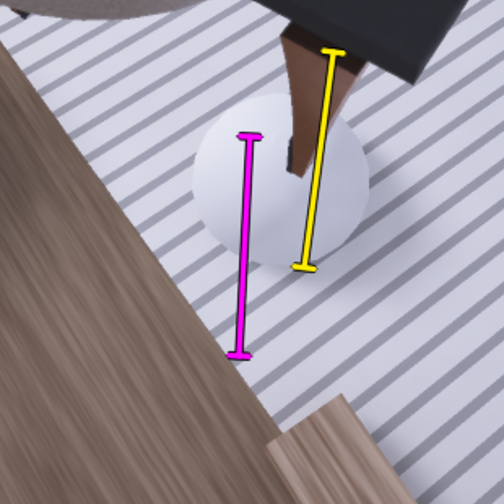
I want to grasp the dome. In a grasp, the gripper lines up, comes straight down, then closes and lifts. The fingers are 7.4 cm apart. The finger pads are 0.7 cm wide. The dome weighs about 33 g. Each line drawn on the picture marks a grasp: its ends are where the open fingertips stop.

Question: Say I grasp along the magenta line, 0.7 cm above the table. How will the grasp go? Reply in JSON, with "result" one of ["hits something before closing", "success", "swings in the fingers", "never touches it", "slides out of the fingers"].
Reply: {"result": "hits something before closing"}
